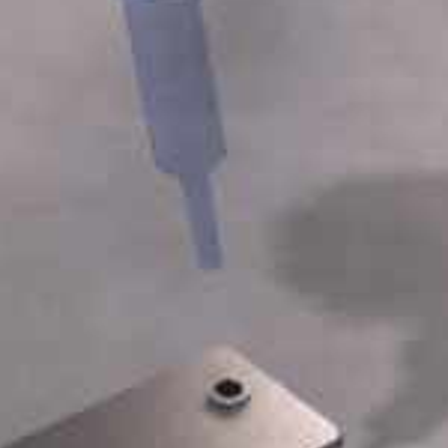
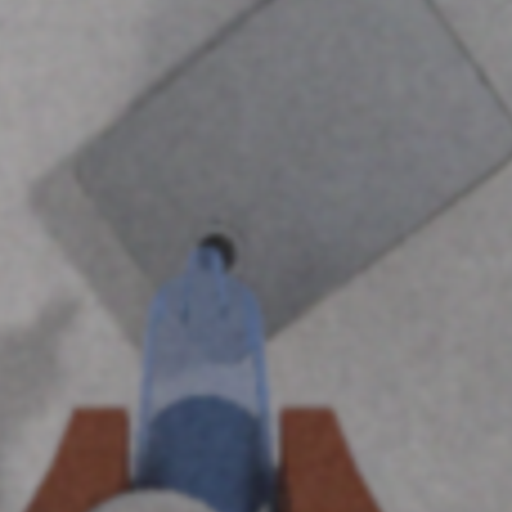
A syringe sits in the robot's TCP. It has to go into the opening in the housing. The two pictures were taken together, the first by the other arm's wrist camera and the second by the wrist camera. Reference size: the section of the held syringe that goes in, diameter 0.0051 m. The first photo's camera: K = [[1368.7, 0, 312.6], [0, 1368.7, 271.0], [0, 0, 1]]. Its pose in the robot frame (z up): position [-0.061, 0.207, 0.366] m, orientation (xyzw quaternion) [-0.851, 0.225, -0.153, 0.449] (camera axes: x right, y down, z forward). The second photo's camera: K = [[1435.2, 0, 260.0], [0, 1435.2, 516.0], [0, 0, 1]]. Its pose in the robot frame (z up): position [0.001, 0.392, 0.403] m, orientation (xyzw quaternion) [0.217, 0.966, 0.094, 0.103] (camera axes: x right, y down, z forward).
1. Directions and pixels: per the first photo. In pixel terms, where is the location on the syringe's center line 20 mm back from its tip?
x=190, y=157
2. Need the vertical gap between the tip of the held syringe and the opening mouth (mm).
27.8
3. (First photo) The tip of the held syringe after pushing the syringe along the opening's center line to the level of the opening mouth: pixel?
x=208, y=390
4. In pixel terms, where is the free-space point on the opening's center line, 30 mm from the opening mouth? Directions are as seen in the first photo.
x=233, y=255
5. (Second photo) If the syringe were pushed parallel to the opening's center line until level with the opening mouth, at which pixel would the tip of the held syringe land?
x=243, y=251
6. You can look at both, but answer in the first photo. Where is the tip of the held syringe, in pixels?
x=211, y=266
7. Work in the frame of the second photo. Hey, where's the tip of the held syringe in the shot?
x=204, y=262
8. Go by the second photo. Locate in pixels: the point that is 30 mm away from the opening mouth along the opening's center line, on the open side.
x=169, y=266
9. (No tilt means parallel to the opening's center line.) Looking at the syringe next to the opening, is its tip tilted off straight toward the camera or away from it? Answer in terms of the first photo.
Its tip is tilted off toward the camera.
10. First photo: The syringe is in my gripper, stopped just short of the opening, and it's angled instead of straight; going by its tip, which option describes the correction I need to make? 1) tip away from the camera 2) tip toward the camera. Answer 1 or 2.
1
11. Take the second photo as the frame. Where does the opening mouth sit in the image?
x=216, y=253
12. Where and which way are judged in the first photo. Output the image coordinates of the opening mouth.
x=228, y=388
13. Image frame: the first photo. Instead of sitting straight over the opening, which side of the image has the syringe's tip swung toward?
Right
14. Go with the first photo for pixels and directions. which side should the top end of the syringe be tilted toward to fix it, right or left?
right
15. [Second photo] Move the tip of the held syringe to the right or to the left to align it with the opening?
Left
